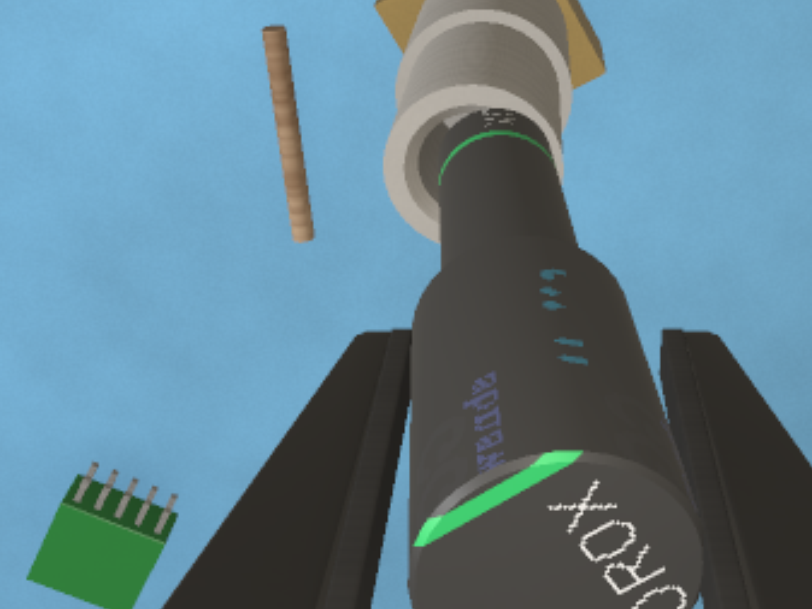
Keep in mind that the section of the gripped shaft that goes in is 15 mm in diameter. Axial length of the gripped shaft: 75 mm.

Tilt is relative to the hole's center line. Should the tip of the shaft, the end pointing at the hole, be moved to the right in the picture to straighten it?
Yes
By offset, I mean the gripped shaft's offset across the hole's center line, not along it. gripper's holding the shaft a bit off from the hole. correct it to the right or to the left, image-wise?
to the left
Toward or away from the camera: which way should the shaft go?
Away from the camera
